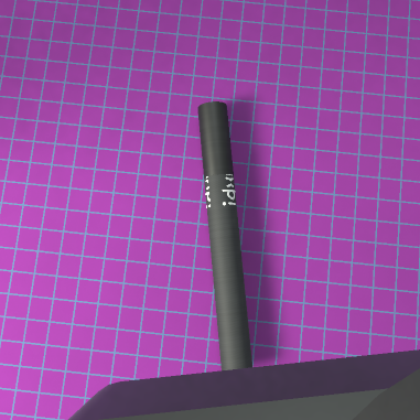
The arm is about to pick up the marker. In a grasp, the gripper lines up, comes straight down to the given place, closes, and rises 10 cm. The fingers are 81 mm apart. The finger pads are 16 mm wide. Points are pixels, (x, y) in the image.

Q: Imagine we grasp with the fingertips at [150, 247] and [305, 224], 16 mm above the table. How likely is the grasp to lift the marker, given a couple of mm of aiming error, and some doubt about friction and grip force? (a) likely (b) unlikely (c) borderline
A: b
